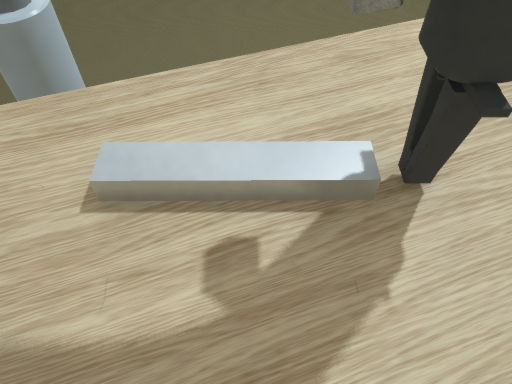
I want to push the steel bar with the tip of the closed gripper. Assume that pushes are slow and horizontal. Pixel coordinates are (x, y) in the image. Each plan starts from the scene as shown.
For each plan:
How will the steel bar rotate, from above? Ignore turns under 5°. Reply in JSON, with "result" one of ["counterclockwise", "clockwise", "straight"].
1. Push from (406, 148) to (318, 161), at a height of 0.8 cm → {"result": "straight"}
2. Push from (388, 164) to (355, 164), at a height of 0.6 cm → {"result": "straight"}
